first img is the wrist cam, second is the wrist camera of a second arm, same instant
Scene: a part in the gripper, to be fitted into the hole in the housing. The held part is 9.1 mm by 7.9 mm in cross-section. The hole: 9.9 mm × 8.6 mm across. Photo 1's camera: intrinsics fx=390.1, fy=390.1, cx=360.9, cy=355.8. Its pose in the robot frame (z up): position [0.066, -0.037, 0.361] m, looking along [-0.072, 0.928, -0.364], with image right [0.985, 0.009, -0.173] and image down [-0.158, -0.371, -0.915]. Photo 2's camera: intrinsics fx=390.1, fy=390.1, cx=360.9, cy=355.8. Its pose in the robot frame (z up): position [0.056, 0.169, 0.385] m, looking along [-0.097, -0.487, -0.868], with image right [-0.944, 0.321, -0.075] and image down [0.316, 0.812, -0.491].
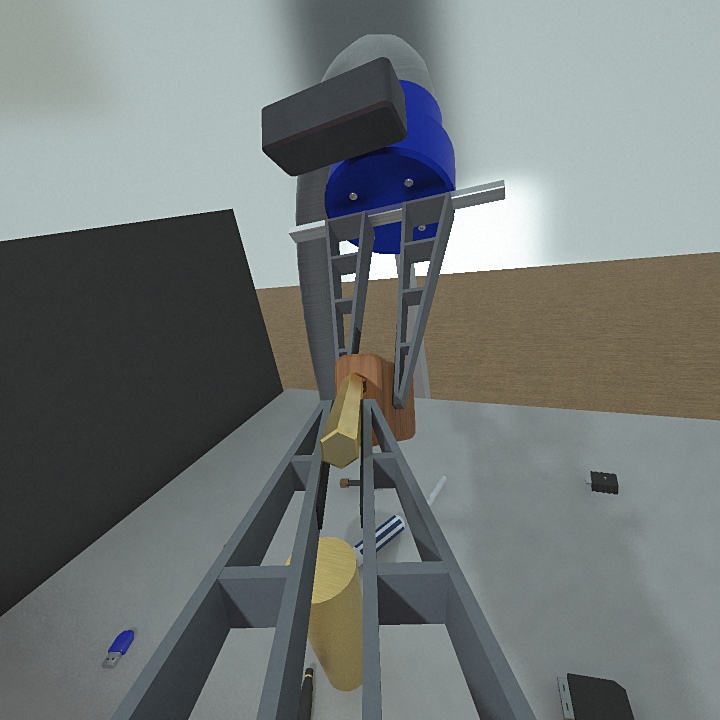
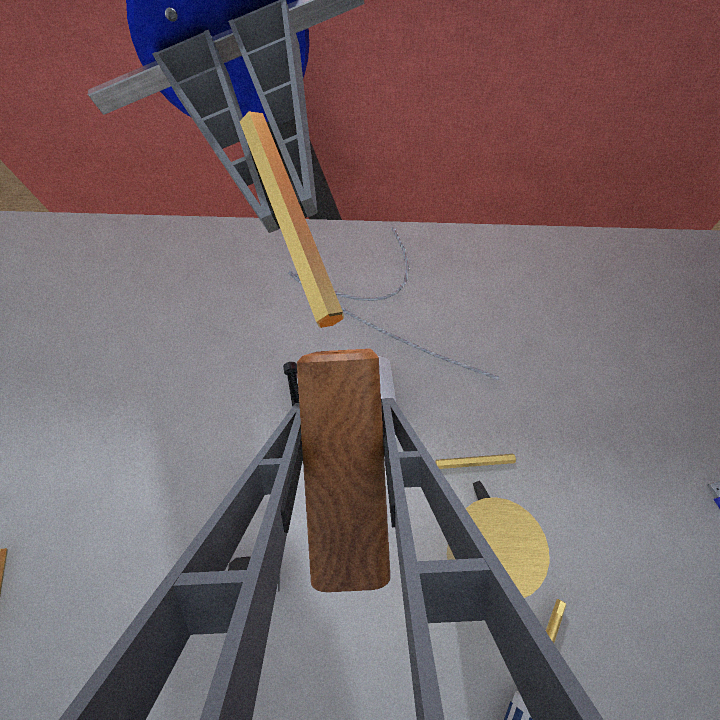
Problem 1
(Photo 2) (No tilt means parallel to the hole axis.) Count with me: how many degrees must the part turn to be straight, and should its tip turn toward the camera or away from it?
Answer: 19 degrees, away from the camera.
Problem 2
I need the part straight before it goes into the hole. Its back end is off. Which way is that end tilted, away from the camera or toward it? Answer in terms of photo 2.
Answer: Away from the camera.
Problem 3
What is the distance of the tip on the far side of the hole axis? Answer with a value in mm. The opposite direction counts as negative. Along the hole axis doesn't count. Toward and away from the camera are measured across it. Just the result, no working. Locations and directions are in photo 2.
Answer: 0.2
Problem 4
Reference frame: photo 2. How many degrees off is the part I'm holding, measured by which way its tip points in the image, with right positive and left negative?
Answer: 17°
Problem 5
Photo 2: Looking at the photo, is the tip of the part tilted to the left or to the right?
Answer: To the right.
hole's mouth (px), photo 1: (356, 385)
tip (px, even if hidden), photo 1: (352, 383)
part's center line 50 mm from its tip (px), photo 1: (345, 418)
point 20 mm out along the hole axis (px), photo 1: (336, 381)
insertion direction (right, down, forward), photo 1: [0.35, 0.15, 0.92]
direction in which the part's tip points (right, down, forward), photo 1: [0.02, -0.12, 0.99]
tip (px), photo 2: (331, 321)
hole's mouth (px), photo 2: (340, 352)
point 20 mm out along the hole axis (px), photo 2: (336, 281)
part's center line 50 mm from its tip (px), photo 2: (276, 181)
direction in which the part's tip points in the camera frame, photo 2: [0.36, 0.90, -0.24]
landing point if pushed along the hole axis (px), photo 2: (333, 352)
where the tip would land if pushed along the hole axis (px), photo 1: (360, 385)
